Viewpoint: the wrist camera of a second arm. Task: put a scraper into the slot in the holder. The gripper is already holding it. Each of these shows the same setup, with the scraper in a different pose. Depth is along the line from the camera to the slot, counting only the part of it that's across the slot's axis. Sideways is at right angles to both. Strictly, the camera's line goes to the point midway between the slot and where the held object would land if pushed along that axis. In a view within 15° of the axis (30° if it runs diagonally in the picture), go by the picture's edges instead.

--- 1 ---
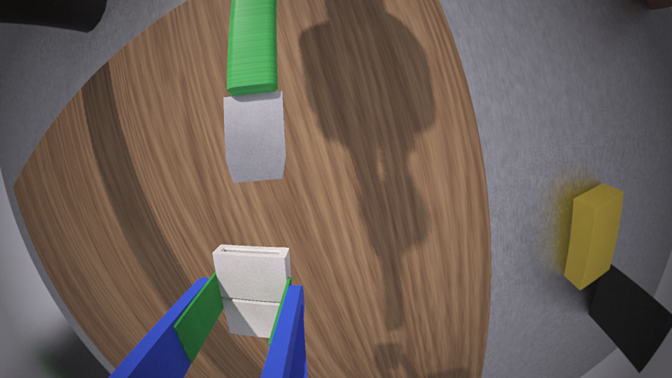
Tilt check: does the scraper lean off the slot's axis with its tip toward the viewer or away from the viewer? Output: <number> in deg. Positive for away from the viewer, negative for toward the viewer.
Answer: -7
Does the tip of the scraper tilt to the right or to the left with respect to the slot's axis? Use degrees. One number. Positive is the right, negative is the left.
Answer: 2
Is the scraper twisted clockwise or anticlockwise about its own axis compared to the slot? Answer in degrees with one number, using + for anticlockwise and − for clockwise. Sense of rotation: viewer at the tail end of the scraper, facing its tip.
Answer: 8

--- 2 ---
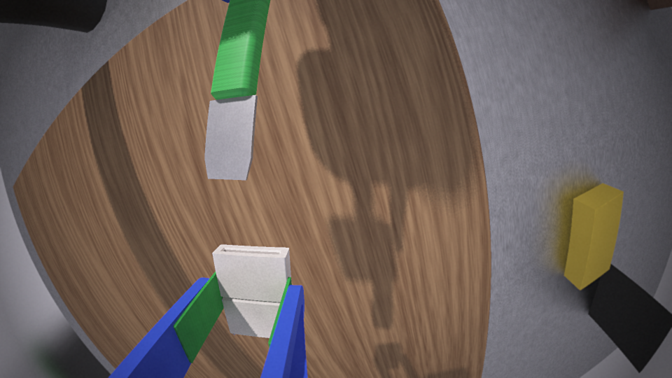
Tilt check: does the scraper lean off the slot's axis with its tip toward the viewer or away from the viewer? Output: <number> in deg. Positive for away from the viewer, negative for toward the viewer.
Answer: -7
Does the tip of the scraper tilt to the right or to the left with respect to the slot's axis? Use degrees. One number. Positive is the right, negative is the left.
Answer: -5
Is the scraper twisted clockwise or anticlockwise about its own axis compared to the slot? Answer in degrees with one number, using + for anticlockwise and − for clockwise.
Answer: -11

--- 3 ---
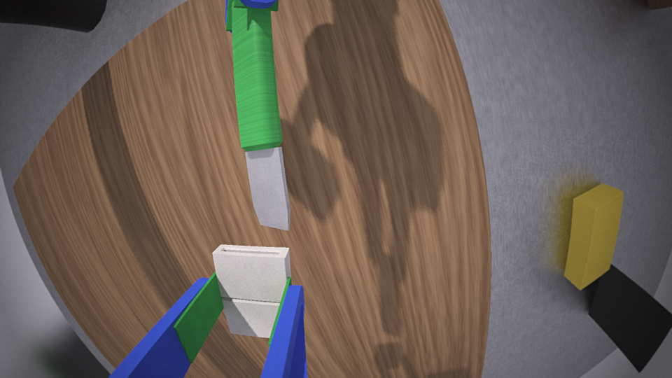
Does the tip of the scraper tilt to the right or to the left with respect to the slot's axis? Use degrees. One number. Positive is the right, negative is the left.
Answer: 6
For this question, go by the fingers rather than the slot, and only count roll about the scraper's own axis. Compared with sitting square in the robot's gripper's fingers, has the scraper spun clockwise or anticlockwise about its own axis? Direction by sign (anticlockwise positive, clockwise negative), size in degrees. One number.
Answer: 22
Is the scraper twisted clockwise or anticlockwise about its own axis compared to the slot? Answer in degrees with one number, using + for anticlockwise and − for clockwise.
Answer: -37

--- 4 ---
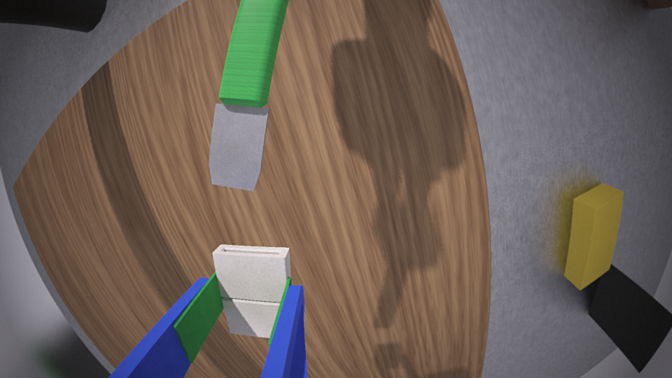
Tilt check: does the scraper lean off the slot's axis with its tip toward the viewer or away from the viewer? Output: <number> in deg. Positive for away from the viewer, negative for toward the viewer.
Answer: 4
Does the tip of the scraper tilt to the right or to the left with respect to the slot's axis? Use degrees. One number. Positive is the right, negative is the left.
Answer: -8
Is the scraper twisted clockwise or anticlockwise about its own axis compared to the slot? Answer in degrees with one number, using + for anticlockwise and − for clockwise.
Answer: 0

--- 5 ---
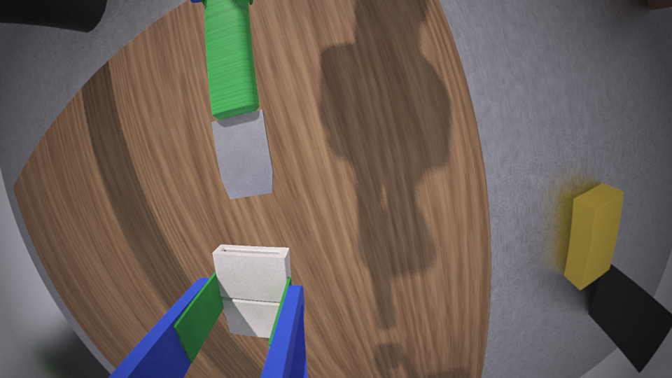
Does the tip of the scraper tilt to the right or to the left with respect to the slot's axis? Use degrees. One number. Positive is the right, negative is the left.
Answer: 8
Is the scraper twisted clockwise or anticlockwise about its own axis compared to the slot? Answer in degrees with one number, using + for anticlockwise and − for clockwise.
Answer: -1

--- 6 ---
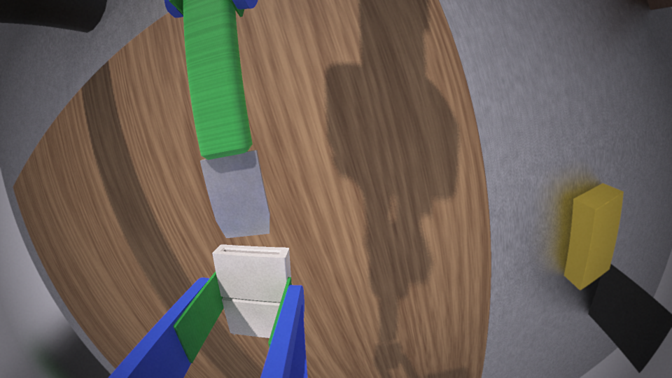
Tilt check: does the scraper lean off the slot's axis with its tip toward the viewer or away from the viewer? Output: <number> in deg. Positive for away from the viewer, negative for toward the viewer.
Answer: 5
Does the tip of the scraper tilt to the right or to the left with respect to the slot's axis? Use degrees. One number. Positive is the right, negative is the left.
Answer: 9
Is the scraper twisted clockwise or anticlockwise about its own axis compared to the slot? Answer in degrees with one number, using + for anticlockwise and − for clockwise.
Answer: 3

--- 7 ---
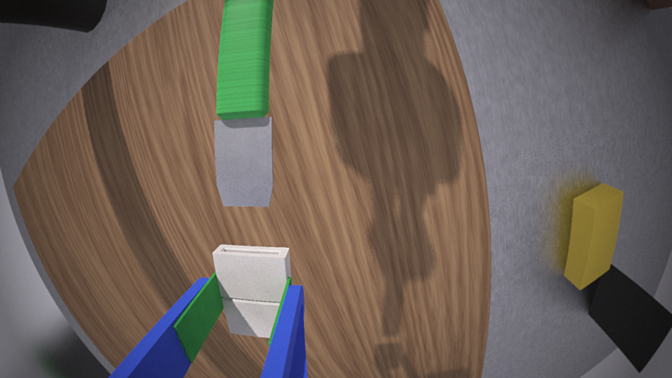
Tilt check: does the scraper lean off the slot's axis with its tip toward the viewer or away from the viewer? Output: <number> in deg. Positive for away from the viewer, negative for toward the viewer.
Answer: 0
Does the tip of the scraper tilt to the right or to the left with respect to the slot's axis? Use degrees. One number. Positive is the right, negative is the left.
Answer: 0
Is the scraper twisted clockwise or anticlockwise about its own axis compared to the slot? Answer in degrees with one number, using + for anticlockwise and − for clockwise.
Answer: 0

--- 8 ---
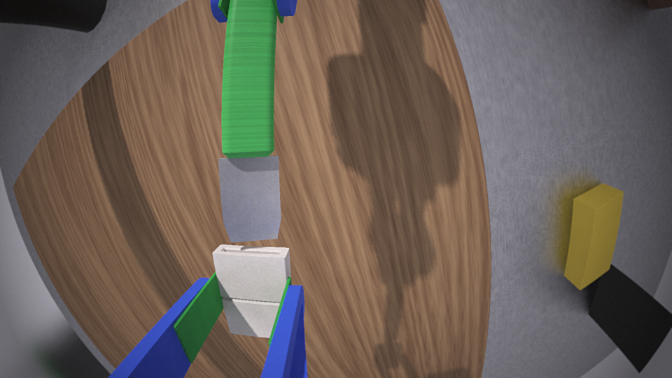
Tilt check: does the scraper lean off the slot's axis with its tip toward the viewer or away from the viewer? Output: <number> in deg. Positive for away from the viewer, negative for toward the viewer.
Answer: 0
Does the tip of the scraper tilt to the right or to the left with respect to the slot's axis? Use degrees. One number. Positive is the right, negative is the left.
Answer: 0
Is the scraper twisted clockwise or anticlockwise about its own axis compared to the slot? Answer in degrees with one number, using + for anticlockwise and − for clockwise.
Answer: 19
